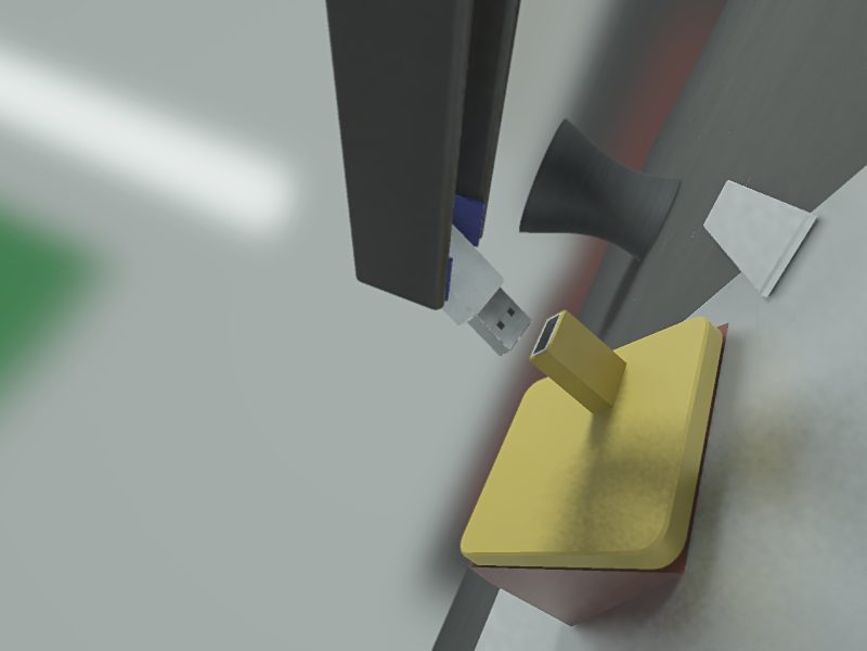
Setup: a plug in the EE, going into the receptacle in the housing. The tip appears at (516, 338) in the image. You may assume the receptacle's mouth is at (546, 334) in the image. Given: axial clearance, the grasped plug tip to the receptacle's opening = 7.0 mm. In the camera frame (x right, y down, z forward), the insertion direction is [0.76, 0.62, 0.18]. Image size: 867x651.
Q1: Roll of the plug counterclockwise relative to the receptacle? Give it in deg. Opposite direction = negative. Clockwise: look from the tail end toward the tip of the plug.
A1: -1

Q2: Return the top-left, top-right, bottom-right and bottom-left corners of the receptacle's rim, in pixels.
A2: (548, 320), (560, 314), (545, 348), (532, 354)

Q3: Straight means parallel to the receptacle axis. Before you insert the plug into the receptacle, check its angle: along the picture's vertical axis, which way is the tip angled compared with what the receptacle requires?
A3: Down

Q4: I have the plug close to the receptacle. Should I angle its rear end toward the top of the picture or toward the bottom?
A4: Bottom

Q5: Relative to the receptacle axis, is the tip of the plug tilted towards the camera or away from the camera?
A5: towards

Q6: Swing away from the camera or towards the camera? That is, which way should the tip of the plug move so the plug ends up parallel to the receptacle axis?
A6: away

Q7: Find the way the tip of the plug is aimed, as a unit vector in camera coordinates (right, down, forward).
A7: [0.70, 0.71, 0.10]

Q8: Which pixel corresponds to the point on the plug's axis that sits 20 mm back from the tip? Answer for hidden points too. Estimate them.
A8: (460, 279)

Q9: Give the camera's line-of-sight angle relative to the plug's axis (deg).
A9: 77°

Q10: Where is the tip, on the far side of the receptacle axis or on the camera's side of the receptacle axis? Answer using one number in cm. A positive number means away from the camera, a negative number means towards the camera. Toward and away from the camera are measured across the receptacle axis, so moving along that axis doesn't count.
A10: -0.5

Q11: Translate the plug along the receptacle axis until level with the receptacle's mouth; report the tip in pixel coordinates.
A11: (537, 355)

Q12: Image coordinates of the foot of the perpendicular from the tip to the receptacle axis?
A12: (526, 317)
